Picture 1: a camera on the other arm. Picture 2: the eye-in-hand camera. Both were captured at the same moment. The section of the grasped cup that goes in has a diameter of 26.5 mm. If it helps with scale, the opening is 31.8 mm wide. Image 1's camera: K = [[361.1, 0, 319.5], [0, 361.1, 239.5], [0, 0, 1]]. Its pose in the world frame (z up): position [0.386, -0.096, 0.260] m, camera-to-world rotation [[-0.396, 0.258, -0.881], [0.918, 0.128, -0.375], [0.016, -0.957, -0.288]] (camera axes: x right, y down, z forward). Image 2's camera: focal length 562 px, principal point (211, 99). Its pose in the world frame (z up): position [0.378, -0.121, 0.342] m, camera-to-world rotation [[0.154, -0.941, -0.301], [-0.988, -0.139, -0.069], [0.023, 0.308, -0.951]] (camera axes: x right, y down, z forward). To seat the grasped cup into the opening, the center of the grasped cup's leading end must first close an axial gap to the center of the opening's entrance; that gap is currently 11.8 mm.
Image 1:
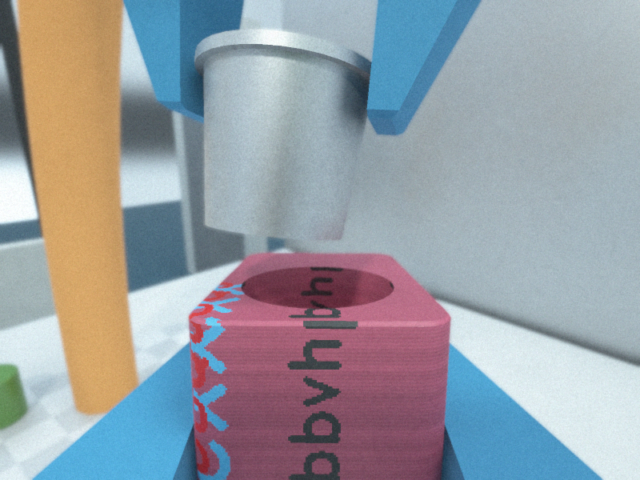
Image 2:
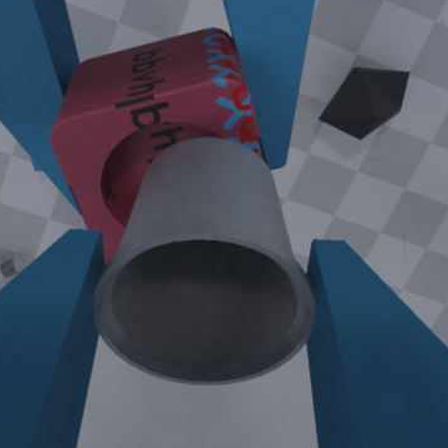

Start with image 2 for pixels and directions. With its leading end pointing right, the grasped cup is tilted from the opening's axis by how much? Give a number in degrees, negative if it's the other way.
5

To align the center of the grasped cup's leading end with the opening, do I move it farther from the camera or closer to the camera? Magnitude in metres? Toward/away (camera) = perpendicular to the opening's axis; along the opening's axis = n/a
farther, 0.0056 m

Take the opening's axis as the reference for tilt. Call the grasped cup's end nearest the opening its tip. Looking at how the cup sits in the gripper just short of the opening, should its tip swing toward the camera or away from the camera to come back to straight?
Its tip should swing 4° away from the camera.

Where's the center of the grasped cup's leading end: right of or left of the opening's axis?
right

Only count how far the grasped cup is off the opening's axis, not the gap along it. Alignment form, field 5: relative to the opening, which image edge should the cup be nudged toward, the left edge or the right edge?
Left edge
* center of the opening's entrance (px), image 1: (317, 283)
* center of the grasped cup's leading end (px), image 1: (275, 230)
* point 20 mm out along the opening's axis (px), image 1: (318, 188)
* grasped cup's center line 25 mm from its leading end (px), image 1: (288, 99)
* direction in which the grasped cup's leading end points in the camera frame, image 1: [-0.11, 0.99, 0.10]
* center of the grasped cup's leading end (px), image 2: (208, 192)
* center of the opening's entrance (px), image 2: (173, 185)
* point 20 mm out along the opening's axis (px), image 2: (174, 245)
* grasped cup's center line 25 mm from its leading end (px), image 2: (204, 292)
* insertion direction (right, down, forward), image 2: [-0.07, -0.43, 0.90]
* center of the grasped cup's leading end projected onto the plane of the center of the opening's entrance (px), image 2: (205, 161)
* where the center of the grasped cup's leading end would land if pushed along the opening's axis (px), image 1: (276, 288)

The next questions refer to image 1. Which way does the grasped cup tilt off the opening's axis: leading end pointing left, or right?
left

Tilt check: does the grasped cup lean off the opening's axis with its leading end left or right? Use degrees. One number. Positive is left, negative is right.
6
